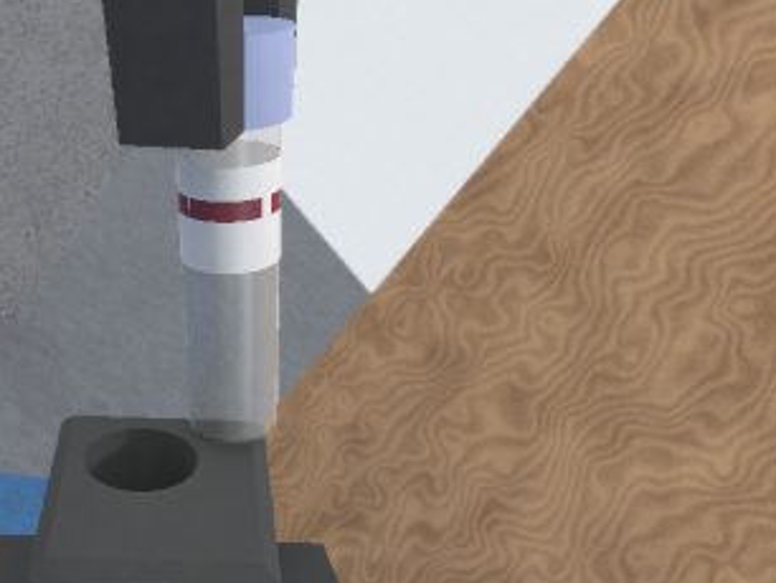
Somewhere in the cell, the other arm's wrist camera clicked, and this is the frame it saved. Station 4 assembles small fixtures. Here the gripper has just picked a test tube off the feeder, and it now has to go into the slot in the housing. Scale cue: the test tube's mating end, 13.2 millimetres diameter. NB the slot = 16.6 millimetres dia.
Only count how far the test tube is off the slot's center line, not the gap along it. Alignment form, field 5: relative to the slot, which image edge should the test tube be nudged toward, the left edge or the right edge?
Left edge

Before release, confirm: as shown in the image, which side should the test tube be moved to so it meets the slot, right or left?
Left

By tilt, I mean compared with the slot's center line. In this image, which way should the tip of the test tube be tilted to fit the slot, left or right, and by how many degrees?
Left, 4.4 degrees

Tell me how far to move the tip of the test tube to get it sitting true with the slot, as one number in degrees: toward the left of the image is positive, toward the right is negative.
4.4°

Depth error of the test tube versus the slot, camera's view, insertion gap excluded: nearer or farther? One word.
farther

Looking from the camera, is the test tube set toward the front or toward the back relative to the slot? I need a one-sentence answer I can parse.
It is set toward the back.

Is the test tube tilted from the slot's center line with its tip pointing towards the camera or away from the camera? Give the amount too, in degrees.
towards, 0.6 degrees
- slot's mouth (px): (140, 458)
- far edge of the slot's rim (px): (144, 428)
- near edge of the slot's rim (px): (137, 491)
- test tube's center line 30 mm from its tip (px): (229, 225)
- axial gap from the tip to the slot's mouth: 0.8 mm
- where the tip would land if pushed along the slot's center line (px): (232, 428)
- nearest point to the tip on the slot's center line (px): (140, 453)
